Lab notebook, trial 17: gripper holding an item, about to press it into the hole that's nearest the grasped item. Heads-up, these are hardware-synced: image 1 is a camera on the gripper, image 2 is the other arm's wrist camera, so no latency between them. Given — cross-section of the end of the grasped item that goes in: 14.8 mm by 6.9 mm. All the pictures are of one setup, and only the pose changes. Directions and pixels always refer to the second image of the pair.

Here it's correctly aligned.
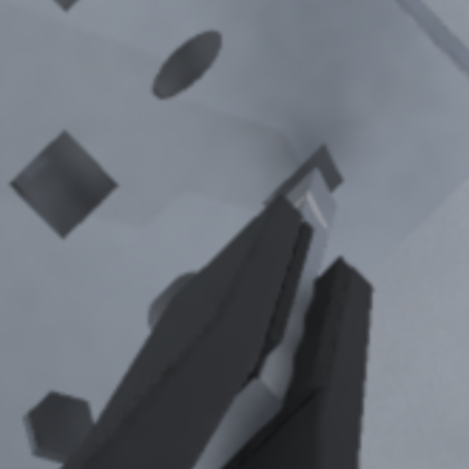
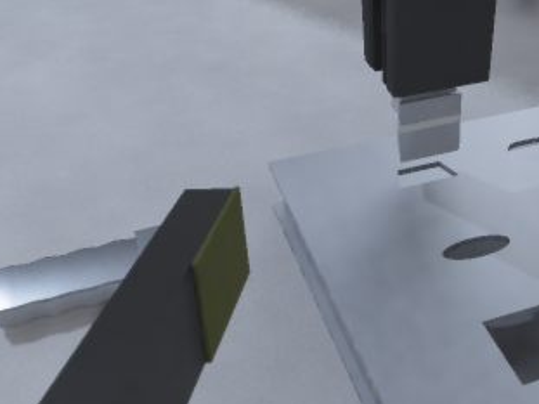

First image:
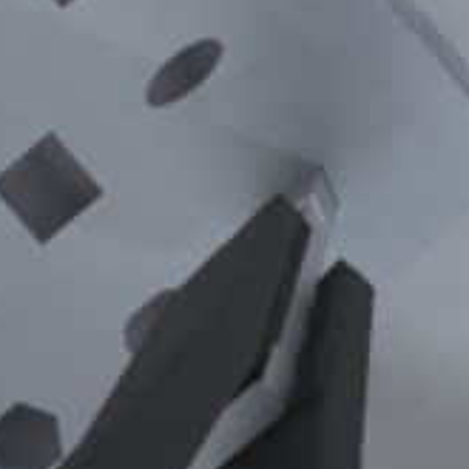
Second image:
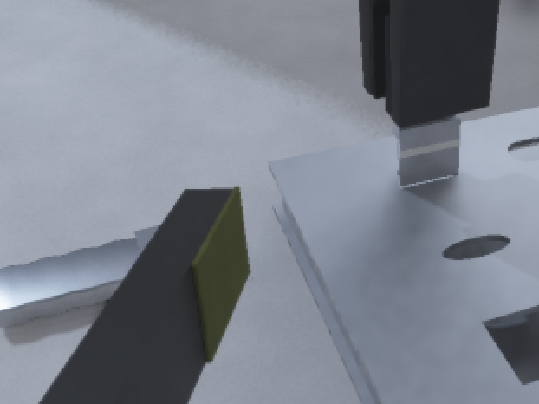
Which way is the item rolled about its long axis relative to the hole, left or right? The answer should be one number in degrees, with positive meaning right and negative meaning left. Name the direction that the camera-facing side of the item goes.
0.0

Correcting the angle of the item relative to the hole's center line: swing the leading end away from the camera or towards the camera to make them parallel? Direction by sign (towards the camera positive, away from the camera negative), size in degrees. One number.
0.0

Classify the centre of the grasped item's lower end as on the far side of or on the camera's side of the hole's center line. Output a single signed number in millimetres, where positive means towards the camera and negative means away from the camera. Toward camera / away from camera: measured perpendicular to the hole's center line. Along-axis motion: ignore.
0
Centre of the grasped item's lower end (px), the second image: (424, 172)
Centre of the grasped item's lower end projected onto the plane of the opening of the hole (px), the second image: (424, 173)
